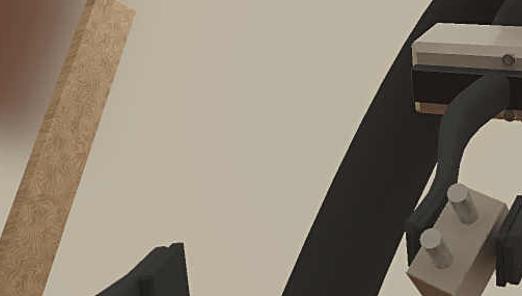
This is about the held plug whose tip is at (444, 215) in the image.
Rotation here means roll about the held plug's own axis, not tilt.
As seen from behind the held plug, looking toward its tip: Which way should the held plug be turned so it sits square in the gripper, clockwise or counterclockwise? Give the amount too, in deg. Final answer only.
Clockwise, 16°
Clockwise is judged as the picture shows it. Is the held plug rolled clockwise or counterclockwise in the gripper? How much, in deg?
Clockwise, 16°
